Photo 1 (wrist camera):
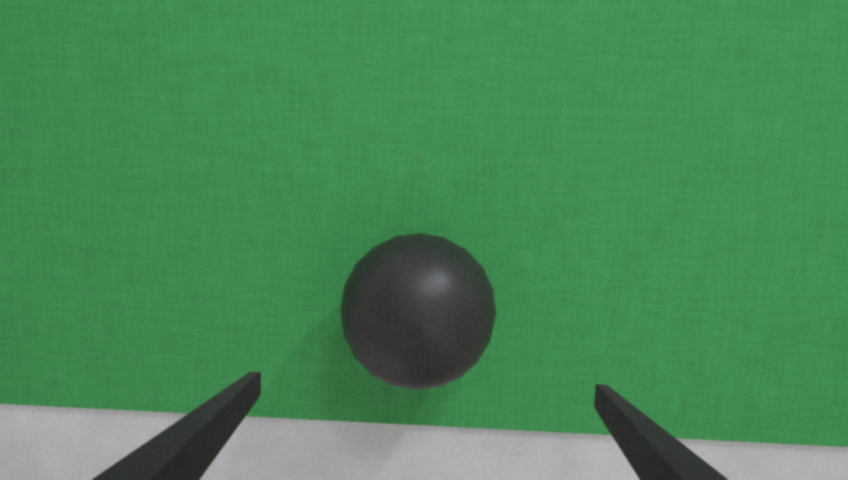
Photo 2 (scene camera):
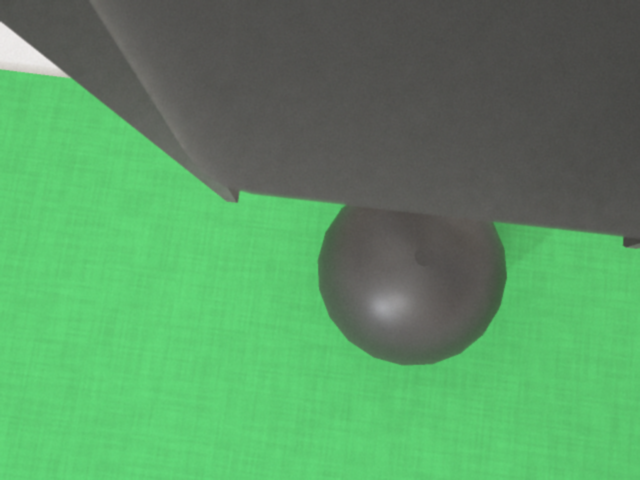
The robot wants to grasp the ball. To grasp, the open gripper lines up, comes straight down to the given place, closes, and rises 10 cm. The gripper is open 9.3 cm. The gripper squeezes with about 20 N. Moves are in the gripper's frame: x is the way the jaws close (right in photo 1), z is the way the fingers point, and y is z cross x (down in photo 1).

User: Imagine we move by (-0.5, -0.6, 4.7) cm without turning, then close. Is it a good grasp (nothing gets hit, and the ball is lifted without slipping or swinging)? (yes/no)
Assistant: no

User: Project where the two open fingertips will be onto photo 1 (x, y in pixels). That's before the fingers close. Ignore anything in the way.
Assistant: (289, 317) and (542, 326)

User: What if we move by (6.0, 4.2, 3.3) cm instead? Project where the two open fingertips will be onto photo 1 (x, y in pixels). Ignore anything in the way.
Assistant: (462, 467) and (729, 477)

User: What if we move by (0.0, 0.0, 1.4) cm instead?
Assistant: (276, 364) and (580, 375)
